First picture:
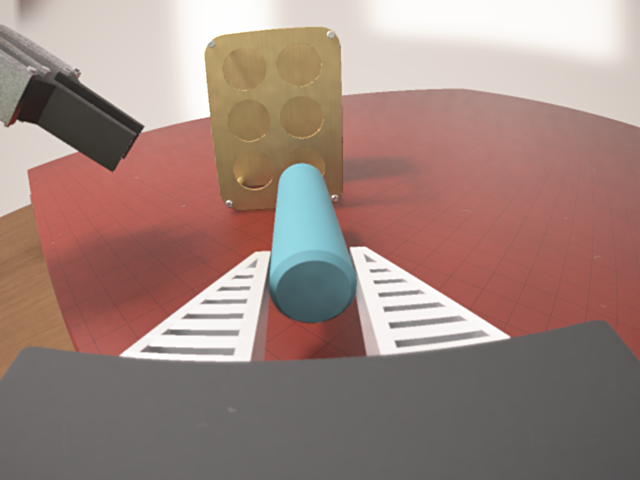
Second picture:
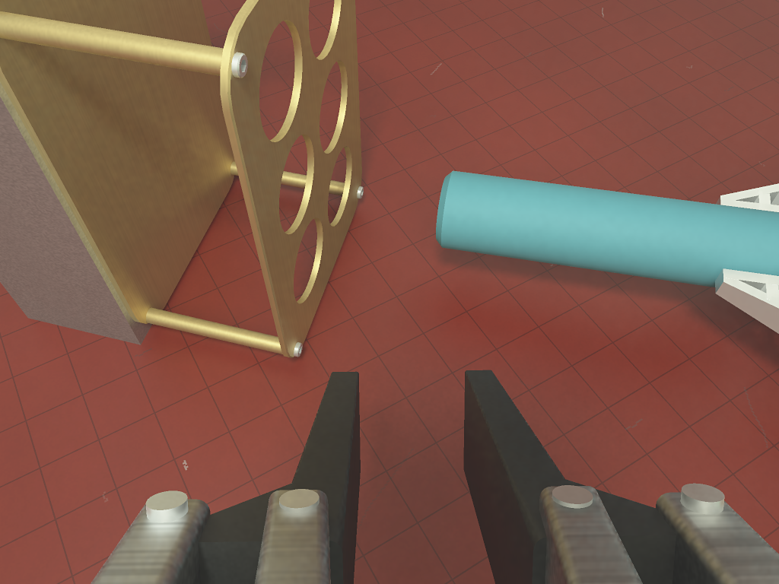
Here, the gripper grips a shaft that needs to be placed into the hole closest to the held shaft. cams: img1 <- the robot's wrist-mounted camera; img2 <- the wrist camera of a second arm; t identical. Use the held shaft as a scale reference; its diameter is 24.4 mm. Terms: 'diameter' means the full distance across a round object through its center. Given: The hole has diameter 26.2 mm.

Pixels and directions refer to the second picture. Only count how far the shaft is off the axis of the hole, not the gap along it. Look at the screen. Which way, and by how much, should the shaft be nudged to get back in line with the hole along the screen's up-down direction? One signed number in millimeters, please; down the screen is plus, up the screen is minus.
-0.7 mm

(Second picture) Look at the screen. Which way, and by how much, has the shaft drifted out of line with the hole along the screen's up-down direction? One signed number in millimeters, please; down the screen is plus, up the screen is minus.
+0.7 mm

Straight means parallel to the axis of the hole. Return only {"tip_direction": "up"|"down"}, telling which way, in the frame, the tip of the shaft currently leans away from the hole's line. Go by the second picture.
{"tip_direction": "down"}

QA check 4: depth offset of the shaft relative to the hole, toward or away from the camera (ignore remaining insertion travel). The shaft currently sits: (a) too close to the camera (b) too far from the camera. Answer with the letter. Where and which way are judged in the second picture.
a
